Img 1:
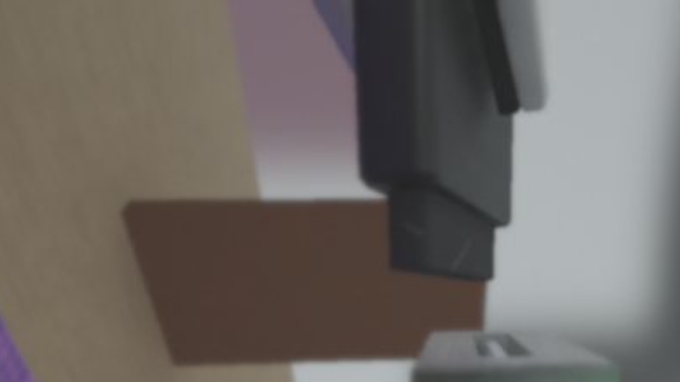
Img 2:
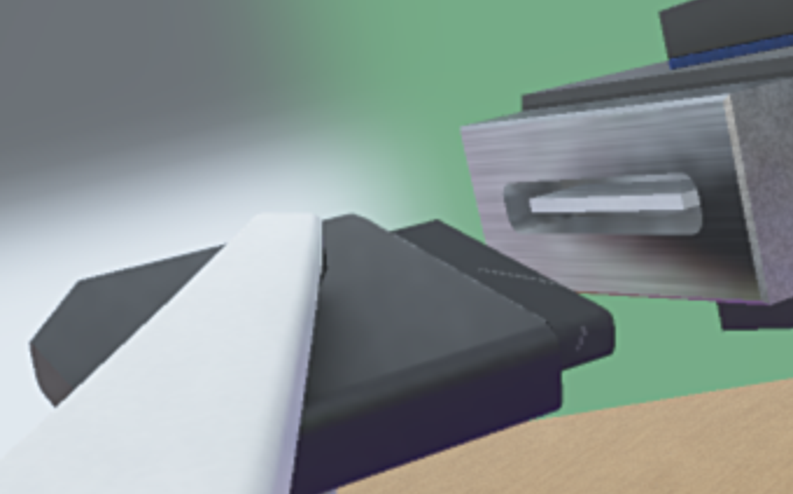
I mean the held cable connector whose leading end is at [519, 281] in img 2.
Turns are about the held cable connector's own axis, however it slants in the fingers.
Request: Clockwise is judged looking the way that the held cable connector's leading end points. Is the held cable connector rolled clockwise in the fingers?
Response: No
